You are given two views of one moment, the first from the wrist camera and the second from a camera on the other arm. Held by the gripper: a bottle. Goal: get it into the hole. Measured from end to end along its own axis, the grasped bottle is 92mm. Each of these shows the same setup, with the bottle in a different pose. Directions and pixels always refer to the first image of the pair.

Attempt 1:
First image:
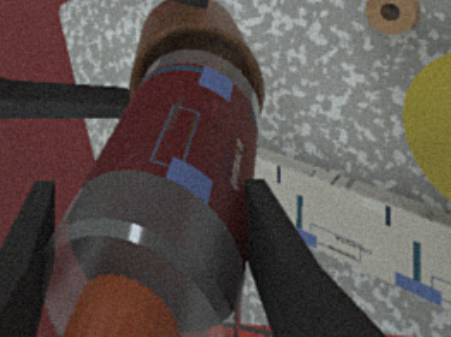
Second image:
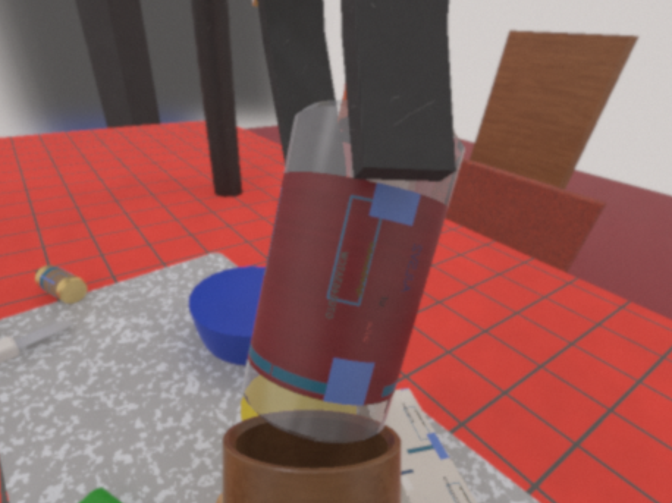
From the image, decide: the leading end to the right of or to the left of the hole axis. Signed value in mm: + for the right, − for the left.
0
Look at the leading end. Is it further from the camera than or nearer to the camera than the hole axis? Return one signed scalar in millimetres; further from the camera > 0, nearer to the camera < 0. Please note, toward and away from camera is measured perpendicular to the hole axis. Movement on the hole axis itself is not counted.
1
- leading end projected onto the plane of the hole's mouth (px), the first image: (197,92)

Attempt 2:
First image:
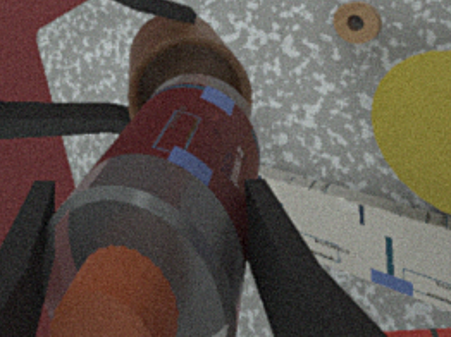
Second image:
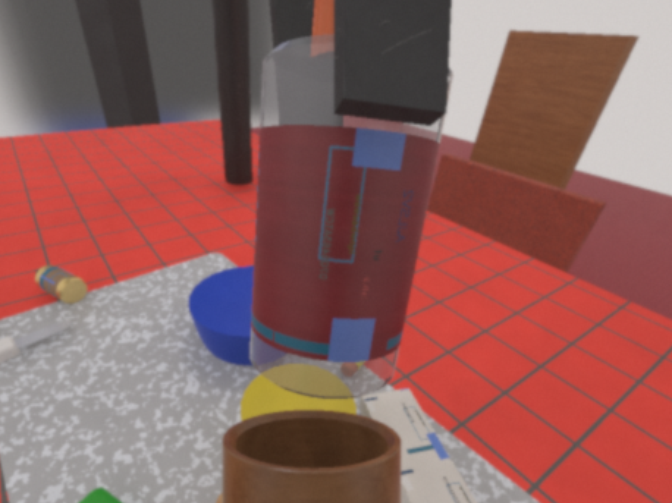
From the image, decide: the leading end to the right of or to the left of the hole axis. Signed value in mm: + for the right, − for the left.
0
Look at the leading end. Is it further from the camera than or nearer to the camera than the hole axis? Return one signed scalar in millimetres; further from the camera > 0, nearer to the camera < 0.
4
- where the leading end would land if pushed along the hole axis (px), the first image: (193,108)

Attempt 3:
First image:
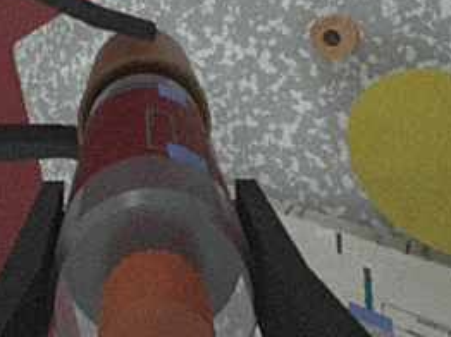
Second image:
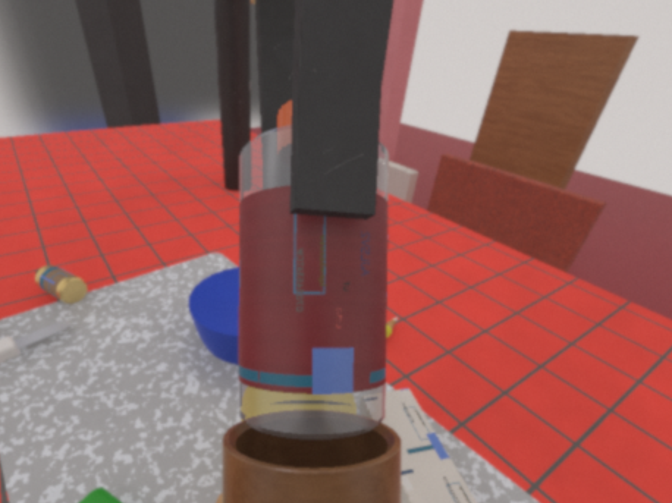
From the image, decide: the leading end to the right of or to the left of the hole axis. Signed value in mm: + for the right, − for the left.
0
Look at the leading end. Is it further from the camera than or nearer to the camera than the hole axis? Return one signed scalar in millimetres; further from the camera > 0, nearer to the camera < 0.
0
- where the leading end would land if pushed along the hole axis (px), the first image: (144,124)
